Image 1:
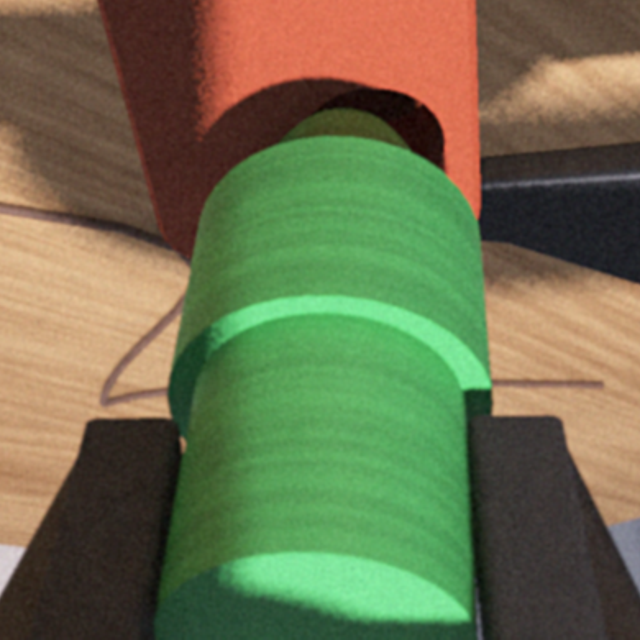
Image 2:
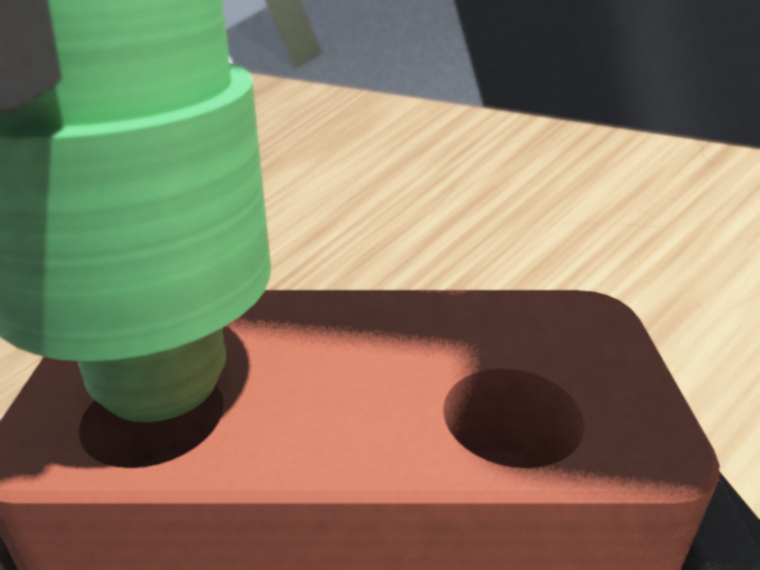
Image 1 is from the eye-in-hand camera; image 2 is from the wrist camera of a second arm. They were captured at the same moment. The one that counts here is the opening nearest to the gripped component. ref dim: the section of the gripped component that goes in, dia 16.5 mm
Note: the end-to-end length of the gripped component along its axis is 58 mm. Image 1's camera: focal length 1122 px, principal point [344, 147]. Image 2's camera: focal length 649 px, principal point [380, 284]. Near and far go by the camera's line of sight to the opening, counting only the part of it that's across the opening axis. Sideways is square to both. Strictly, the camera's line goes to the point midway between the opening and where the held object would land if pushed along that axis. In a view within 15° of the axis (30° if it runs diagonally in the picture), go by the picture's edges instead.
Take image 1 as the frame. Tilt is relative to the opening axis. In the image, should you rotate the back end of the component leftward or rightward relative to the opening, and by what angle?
Rightward, 2°
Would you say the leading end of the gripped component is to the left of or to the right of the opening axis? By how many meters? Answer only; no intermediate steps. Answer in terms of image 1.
0.0034 m left
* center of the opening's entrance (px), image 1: [373, 145]
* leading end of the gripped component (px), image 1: [344, 154]
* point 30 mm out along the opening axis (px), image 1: [377, 341]
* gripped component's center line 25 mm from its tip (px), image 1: [334, 315]
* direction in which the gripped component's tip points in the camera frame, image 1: [0.04, -0.63, 0.78]
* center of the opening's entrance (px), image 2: [153, 414]
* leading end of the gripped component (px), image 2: [161, 384]
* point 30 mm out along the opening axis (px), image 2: [93, 185]
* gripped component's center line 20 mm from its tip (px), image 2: [128, 240]
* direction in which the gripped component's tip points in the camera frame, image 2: [0.00, 0.85, 0.52]
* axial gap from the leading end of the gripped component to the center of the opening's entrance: 0.0018 m
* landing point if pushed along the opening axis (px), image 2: [164, 394]
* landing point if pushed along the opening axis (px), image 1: [344, 145]
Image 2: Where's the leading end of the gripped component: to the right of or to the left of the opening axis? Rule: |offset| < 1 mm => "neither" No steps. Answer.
right
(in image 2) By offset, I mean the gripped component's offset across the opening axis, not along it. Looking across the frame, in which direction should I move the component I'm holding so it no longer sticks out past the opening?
To the left.
